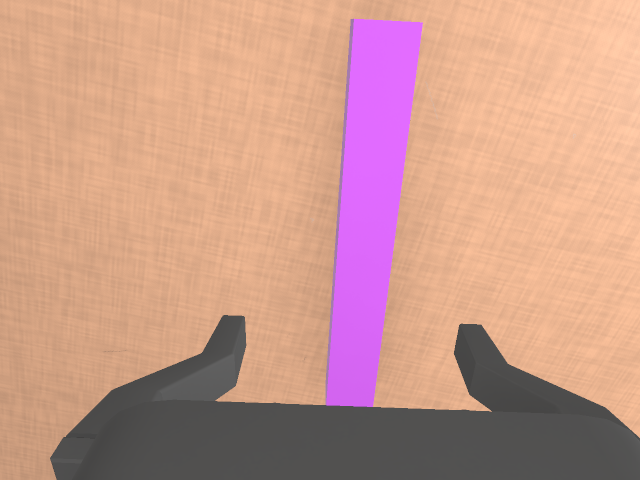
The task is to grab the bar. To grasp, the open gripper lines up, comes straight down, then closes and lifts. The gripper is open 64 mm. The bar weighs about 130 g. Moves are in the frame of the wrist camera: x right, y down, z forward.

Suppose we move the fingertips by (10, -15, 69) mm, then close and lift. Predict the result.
The fingers miss it, and close on air.
